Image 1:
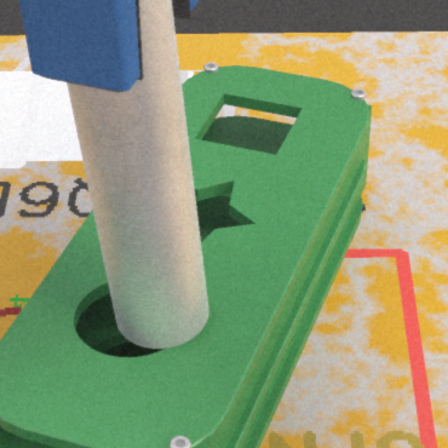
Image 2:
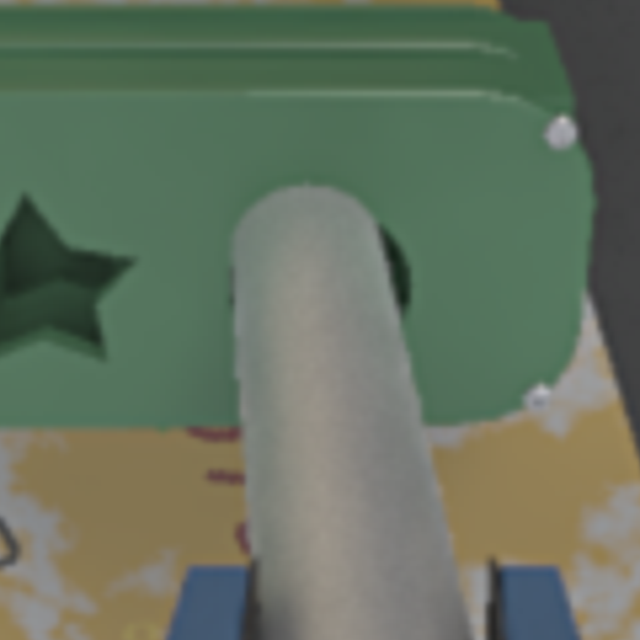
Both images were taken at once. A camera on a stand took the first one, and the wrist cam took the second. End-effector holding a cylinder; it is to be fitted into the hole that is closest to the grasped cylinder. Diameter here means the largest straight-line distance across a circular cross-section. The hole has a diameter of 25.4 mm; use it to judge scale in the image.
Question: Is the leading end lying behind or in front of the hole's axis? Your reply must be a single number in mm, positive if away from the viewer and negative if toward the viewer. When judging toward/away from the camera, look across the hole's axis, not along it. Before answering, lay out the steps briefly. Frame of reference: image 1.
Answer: Image 1: leading end at (162, 313), hole at (132, 316)
Image 2: leading end at (305, 251), hole at (320, 287)
Let g be the gap along the axis, d the offset away from image 1's camera, and s the offset to the right in image 1
s ≈ 6.6 mm
In image 1 it looks -0.1 mm out along the axis: 0.73 g + 0.68 d - 0.01 s = -0.1
In image 2 it looks -1.9 mm across the axis (right is positive): -0.89 d - 0.45 s = -1.9
Solving: g = 1.1 mm, d = -1.2 mm
Answer: -1.2
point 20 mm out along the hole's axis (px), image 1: (124, 245)
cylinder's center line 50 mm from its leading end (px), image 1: (132, 130)
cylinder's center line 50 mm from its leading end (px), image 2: (342, 493)
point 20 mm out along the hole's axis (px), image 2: (320, 369)
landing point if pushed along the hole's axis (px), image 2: (305, 247)
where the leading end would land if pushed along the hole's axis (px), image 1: (162, 317)

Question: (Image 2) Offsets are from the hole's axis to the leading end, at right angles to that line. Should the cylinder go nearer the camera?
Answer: No

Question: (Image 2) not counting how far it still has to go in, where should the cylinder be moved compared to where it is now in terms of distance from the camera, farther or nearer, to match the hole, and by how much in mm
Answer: farther, 6.4 mm
